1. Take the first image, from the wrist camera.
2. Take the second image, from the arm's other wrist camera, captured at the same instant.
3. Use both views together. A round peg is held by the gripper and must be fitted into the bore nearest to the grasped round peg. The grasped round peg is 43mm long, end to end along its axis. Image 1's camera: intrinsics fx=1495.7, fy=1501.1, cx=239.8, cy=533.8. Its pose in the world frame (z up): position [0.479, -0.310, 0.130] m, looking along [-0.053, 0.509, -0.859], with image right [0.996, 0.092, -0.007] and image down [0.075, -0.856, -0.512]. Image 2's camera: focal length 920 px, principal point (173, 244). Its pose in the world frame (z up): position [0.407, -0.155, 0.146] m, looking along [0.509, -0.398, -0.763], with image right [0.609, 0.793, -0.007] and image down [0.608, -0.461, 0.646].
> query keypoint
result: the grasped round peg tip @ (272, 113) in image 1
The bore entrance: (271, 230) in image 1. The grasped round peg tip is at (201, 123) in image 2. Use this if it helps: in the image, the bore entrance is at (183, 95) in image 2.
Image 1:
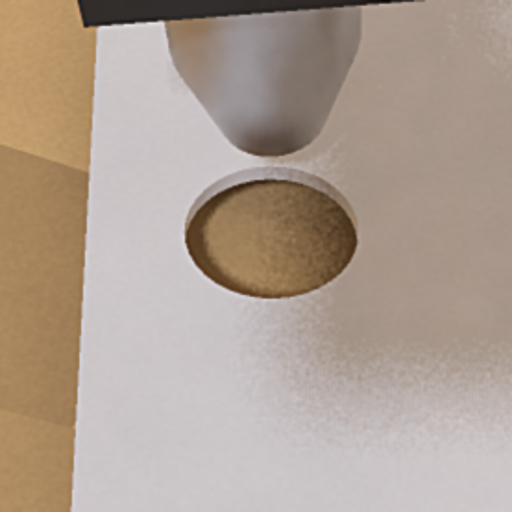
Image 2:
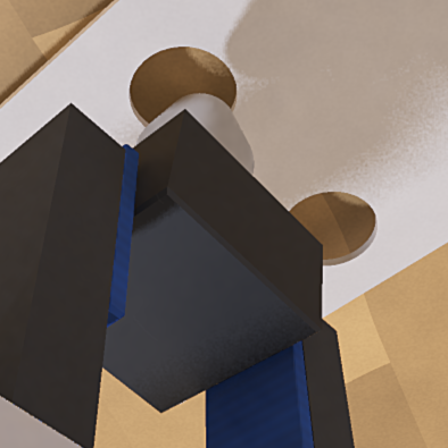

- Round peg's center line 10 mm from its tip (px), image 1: (265, 39)
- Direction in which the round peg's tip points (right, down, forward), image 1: [0.09, 0.43, 0.90]
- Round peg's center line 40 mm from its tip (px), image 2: (166, 298)
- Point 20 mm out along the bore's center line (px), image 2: (183, 164)
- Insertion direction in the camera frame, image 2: [0.01, -0.65, 0.76]
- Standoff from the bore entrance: 12.6 mm
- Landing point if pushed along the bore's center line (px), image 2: (199, 82)
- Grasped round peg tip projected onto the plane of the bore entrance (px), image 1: (271, 203)
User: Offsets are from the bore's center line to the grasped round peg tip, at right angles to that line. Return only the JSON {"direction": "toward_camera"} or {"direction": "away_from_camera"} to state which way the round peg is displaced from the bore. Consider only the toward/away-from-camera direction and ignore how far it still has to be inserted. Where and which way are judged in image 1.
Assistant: {"direction": "away_from_camera"}
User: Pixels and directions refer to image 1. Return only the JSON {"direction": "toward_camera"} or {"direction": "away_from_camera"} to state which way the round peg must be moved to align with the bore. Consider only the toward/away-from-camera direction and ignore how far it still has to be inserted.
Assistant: {"direction": "toward_camera"}
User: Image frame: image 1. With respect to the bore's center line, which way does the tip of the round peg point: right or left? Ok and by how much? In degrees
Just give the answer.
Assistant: Right, 4.7 degrees
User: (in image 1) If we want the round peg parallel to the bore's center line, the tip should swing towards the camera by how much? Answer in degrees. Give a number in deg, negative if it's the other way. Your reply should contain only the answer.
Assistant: 5.1
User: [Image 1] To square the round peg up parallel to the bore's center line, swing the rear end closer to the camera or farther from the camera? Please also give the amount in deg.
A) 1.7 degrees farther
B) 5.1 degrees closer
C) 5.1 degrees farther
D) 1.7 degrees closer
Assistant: C
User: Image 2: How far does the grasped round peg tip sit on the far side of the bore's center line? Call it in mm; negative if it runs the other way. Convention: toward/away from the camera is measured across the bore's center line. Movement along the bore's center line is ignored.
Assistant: -2.5
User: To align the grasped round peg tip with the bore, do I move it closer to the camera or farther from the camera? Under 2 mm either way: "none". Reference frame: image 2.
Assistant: Farther
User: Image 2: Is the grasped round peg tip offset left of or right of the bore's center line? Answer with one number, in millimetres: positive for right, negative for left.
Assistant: 2.8
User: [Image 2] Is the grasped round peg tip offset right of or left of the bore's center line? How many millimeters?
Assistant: Right, 2.8 mm
